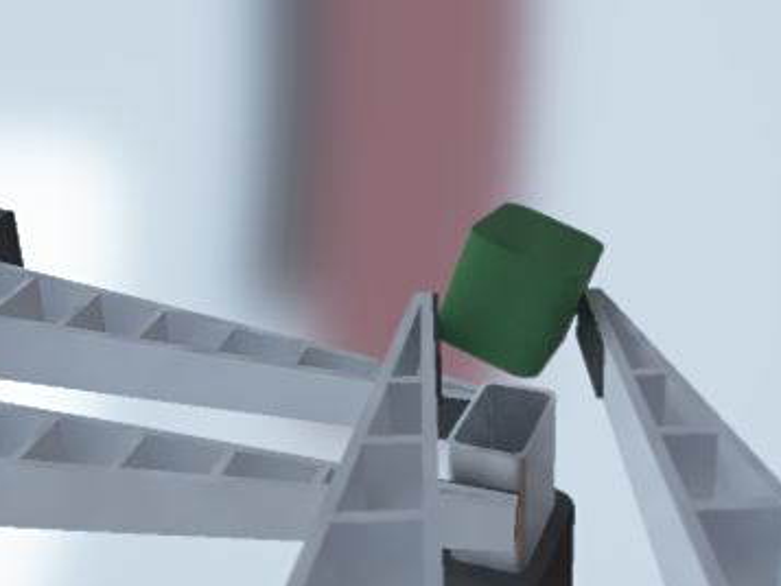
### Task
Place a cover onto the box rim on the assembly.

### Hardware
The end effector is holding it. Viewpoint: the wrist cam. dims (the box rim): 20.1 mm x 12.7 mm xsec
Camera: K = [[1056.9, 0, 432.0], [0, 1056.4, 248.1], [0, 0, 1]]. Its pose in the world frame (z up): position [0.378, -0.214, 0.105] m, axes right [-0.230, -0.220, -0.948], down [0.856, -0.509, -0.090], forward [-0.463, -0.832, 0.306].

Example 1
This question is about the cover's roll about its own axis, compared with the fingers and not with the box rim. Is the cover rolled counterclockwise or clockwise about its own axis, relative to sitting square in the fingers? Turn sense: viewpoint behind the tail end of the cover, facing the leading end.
clockwise
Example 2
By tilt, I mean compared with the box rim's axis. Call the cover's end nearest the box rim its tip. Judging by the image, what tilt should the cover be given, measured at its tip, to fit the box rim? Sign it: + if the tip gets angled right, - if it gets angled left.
21°
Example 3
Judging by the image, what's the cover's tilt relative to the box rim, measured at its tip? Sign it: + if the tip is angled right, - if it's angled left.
-21°
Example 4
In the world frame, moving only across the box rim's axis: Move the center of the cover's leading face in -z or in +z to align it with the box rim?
-z
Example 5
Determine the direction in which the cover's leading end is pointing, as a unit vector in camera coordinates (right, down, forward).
[-0.33, 0.88, 0.34]
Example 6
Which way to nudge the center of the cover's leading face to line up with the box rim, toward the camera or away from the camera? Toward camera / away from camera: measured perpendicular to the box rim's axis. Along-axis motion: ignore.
toward
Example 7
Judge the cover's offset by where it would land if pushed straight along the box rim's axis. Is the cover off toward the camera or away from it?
away
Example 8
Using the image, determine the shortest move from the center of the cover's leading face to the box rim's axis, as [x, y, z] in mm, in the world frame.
[1.4, 1.0, -0.7]
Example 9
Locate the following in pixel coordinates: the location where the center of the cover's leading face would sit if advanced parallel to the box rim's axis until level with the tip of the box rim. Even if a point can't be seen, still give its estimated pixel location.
(501, 410)
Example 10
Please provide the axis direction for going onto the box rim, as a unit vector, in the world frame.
[0.58, -0.82, 0.01]
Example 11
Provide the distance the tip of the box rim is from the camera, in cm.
16.9 cm
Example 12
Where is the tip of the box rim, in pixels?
(503, 417)
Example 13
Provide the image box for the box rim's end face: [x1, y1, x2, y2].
[443, 378, 559, 460]
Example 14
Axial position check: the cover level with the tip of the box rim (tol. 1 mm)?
no
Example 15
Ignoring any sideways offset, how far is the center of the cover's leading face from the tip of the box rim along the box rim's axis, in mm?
14 mm
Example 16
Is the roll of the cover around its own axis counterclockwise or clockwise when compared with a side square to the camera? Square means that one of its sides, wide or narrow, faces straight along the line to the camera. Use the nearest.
clockwise
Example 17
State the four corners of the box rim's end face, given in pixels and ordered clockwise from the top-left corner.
(485, 378), (559, 391), (523, 460), (443, 444)
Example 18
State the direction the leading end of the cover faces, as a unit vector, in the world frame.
[0.68, -0.66, 0.34]
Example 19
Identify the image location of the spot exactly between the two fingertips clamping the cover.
(507, 315)
